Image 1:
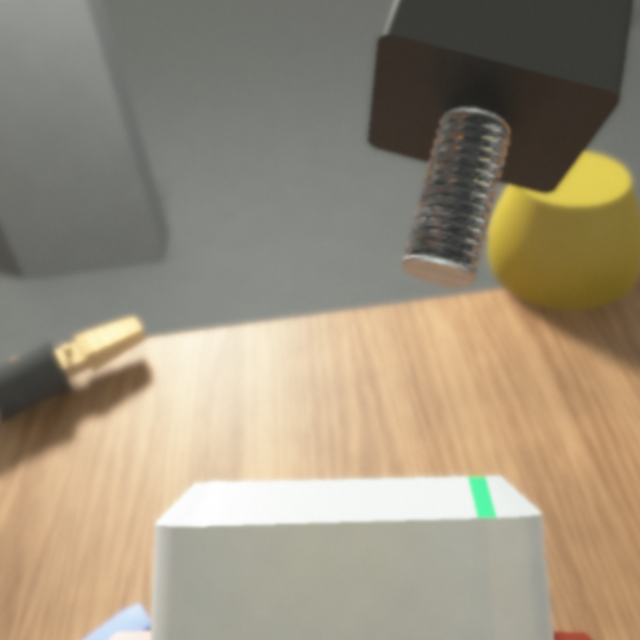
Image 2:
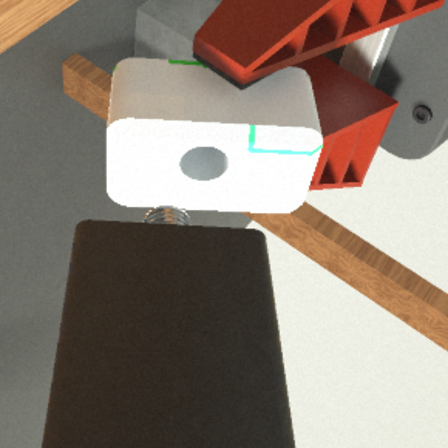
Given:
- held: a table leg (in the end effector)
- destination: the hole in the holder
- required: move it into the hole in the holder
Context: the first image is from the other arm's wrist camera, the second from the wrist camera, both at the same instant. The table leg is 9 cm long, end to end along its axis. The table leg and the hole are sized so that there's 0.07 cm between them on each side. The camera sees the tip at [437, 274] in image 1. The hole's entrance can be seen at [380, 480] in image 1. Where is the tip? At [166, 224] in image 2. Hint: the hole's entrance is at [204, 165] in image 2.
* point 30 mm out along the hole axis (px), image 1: [369, 159]
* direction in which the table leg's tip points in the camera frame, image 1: [-0.27, 0.92, -0.29]
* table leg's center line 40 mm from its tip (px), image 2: [164, 434]
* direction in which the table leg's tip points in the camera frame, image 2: [0.00, -0.54, 0.84]
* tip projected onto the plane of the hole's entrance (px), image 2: [168, 135]
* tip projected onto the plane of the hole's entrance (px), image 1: [449, 479]
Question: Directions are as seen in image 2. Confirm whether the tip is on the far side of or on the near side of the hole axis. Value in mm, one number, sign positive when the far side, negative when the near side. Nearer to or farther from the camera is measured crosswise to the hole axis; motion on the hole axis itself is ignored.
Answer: -8
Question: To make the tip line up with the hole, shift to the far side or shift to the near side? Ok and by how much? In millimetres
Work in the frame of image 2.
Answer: far side, 8 mm
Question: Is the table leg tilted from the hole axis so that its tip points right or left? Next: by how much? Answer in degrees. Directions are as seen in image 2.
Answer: left, 1°
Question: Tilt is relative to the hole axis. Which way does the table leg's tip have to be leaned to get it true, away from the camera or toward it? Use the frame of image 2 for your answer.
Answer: Toward
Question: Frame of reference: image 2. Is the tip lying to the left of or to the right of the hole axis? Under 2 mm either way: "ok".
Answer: left
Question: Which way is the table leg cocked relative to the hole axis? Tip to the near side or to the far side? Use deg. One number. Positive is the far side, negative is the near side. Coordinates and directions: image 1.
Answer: -3
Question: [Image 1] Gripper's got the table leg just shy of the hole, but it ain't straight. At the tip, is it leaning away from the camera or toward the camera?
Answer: Toward
